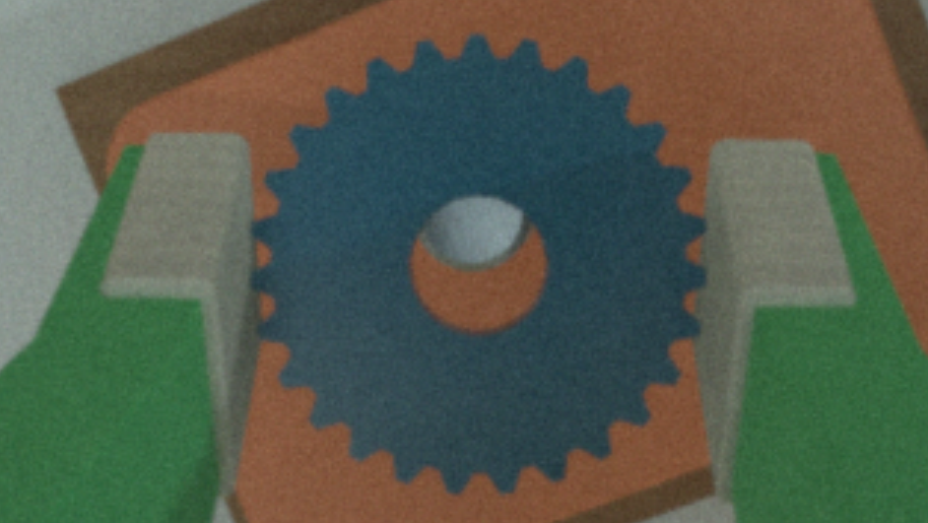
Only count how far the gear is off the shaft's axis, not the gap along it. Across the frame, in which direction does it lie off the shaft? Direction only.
right

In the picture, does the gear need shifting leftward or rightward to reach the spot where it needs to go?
It needs shifting leftward.

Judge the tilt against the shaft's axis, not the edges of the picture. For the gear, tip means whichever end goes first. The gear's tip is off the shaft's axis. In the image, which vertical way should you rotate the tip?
Up

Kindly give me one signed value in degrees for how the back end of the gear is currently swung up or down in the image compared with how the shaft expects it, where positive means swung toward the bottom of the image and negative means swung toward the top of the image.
-3°

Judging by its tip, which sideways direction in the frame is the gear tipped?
Left

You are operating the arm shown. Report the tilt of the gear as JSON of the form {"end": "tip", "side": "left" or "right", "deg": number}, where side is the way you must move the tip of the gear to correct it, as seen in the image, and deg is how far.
{"end": "tip", "side": "right", "deg": 5}

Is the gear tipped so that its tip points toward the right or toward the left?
Its tip points toward the left.

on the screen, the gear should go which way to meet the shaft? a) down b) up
b

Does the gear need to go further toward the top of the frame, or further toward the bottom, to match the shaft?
Further toward the top

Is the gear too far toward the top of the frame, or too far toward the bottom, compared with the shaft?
Too far toward the bottom
